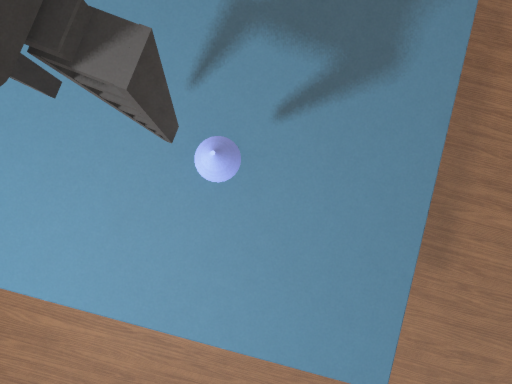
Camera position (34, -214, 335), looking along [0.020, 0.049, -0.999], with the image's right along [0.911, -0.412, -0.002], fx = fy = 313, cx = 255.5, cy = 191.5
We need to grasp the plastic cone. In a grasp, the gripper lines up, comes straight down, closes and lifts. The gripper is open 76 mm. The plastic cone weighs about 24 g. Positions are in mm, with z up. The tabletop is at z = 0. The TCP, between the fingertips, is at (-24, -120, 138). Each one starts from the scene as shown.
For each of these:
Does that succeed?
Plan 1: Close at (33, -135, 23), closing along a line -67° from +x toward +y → No.
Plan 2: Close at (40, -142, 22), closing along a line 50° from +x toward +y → No.
